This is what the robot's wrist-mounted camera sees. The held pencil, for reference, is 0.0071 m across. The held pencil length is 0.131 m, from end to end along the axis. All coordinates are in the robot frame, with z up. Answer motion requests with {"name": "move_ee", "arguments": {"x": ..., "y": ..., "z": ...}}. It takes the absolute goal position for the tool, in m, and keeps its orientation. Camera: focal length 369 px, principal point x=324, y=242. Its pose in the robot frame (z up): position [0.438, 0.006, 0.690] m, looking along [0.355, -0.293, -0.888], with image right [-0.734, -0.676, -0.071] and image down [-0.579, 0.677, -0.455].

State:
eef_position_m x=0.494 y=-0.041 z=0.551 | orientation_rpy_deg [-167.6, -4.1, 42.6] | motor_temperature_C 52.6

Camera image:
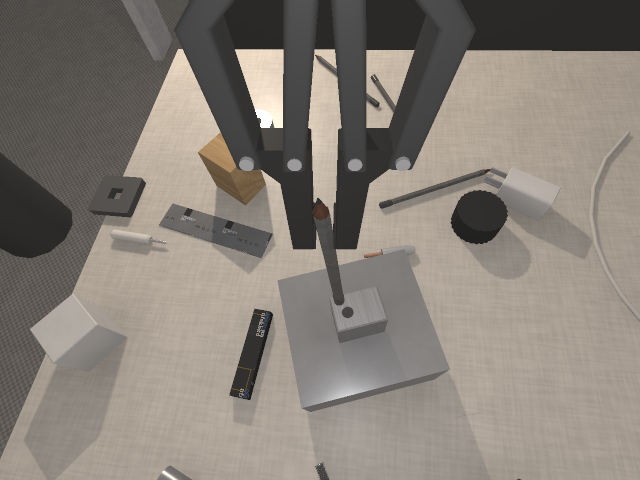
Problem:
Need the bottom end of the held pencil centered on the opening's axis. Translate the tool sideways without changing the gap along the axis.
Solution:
{"name": "move_ee", "arguments": {"x": 0.486, "y": -0.041, "z": 0.551}}
